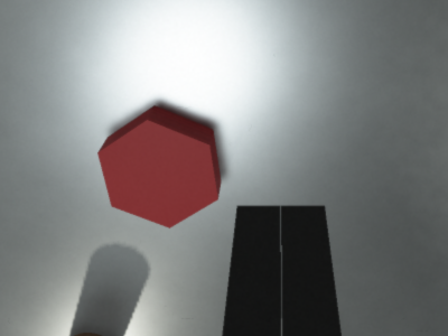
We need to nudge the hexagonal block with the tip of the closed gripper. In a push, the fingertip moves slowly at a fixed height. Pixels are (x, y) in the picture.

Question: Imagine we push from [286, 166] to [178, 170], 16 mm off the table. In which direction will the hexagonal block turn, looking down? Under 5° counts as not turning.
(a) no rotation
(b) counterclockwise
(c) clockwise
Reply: a
